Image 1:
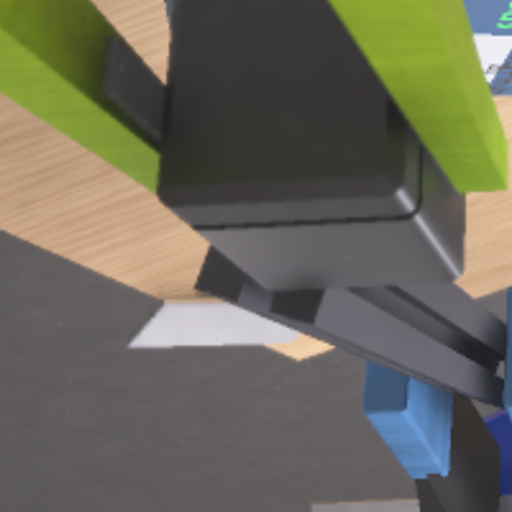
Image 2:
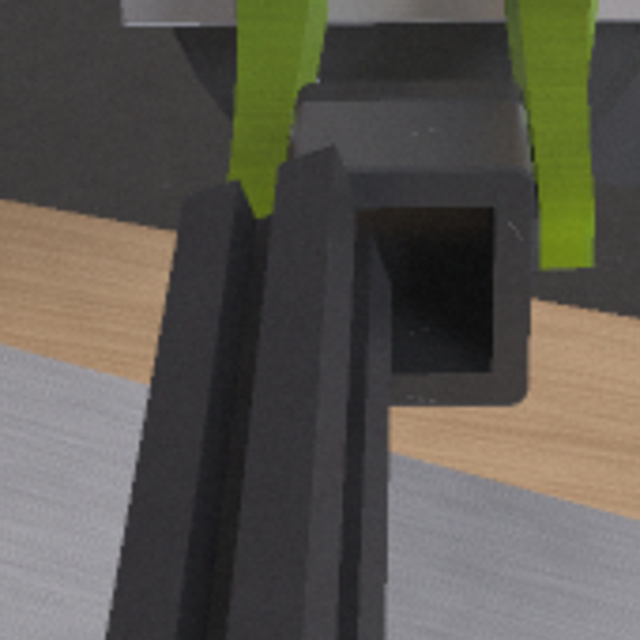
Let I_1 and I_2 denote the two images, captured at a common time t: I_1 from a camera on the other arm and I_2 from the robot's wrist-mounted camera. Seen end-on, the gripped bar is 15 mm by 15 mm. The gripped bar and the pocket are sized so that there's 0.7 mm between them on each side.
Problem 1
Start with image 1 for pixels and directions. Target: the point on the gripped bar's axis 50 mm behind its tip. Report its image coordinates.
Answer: (389, 311)
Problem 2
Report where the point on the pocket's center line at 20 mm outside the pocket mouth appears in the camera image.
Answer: (408, 246)
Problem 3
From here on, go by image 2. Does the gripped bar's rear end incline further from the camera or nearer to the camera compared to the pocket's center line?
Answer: Further
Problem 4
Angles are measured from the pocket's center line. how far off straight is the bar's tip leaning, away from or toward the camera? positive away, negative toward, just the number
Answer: -7°
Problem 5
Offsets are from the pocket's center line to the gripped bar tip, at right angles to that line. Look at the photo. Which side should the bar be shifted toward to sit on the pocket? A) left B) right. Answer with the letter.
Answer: B
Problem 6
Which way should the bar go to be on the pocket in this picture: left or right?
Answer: right
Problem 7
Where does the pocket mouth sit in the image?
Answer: (408, 292)
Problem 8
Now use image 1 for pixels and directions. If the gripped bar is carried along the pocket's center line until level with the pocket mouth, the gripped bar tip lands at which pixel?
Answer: (269, 240)
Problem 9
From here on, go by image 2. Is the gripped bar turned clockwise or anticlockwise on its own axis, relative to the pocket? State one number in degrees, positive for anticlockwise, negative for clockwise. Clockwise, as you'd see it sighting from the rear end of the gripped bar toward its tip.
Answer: +20
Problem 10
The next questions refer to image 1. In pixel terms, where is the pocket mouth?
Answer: (366, 191)
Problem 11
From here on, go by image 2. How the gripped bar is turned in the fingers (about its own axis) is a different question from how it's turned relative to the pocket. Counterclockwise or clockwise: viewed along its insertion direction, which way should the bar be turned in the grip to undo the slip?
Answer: It should be turned clockwise in the grip.
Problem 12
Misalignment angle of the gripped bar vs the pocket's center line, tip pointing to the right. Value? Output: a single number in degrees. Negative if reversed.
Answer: -1
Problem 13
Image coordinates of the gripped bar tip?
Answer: (289, 243)
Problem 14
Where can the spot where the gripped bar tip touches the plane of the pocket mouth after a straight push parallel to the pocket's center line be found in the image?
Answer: (290, 236)
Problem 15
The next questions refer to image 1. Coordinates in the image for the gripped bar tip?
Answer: (275, 246)
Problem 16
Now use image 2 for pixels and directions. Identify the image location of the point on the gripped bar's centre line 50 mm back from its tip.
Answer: (260, 553)
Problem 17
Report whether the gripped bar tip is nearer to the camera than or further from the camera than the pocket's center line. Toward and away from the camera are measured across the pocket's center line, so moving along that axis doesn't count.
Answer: Nearer
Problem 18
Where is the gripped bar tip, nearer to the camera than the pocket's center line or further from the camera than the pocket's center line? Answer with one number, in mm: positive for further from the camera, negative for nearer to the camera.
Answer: -4.3
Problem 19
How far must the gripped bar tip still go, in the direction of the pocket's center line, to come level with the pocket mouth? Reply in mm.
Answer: 1.9 mm
